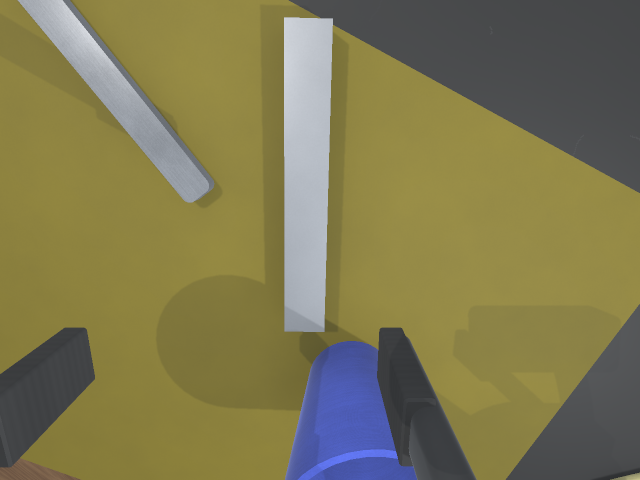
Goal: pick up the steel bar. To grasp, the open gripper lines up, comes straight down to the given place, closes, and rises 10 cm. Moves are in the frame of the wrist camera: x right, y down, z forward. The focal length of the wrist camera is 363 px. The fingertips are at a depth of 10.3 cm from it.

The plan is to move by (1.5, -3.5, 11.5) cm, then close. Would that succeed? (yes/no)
yes

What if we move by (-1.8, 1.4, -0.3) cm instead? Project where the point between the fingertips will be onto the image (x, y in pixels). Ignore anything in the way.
(166, 408)

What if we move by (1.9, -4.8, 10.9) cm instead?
(312, 212)

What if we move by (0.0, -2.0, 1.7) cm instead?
(247, 276)

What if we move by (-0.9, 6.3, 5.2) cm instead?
(243, 461)

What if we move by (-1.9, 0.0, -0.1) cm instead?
(169, 354)

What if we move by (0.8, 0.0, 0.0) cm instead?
(264, 354)

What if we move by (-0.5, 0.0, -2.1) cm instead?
(190, 383)
